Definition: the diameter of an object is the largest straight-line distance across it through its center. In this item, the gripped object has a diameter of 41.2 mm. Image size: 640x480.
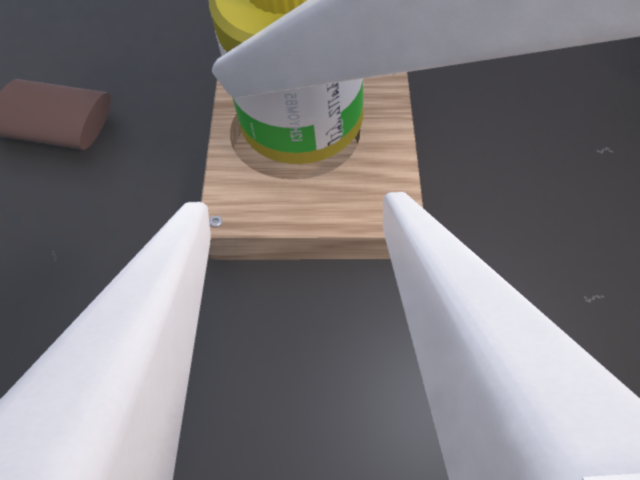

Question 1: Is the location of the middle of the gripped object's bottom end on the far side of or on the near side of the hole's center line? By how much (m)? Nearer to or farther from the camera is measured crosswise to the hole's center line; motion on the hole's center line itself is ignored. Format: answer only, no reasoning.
near side, 0.0008 m
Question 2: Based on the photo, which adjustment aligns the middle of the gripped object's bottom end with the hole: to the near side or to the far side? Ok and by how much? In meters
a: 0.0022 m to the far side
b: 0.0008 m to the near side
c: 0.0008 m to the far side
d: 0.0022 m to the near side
c
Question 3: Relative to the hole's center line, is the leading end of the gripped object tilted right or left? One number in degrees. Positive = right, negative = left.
+4
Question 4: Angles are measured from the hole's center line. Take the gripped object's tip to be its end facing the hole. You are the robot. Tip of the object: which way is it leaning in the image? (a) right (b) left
a
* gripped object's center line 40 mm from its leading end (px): [289, 25]
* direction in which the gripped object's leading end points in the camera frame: [0.06, 0.49, 0.87]
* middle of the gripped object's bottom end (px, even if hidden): [301, 117]
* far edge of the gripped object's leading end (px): [299, 75]
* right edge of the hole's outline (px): [359, 128]
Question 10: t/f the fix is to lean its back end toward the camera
false
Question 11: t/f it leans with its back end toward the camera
true
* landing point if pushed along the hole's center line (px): [302, 131]
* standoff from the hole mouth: 0.0069 m
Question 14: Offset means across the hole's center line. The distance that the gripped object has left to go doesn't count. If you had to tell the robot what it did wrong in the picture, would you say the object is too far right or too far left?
I'd say it's too far right.
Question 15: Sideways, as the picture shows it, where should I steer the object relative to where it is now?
Further left
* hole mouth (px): [295, 130]
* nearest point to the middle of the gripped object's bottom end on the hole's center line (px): [294, 115]
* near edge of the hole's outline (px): [296, 179]
